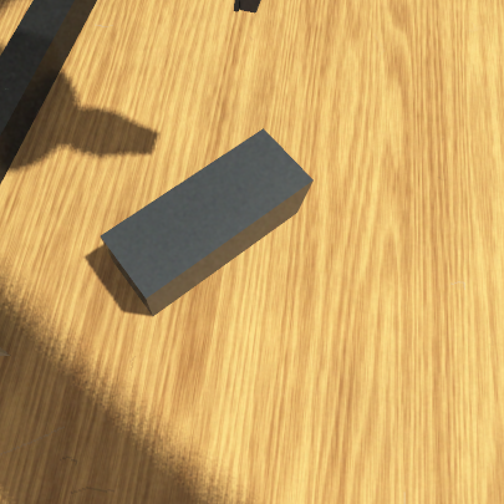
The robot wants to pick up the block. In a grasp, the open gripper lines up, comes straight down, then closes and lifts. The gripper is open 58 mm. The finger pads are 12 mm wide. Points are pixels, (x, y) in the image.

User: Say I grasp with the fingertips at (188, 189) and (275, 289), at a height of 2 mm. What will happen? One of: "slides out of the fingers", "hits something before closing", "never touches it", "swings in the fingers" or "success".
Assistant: success
